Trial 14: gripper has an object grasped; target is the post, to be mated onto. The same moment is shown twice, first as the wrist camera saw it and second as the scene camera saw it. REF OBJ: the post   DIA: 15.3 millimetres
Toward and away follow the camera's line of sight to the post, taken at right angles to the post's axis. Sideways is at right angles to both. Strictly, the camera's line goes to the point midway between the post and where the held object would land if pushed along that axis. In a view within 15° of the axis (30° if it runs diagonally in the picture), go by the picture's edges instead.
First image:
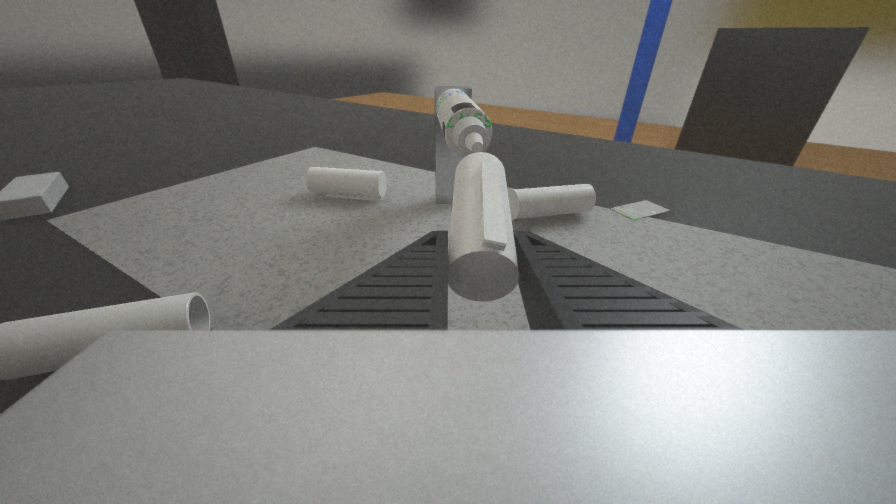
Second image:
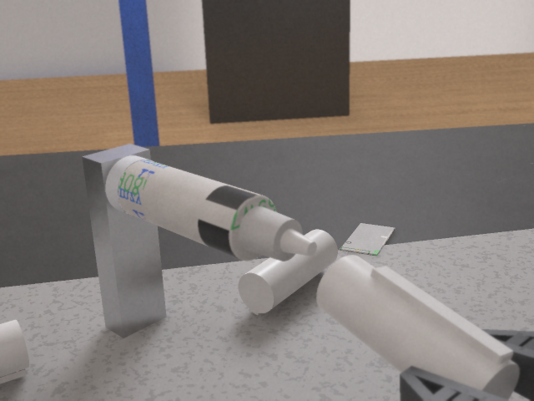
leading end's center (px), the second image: (340,282)
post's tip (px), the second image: (312,249)
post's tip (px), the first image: (477,147)
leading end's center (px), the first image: (479,175)

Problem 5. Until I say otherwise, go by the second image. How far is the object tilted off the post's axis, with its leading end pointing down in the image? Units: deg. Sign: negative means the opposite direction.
-13
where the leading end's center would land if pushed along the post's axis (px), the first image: (475,166)
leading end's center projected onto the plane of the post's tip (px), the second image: (311,271)

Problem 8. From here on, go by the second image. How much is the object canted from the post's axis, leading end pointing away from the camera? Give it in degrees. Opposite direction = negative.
1
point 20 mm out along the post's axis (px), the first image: (486,162)
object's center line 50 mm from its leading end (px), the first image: (482,263)
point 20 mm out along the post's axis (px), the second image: (365,267)

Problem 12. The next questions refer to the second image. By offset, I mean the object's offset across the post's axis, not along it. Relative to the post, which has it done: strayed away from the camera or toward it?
away

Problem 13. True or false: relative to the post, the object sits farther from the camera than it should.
True

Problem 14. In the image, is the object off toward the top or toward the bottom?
Bottom
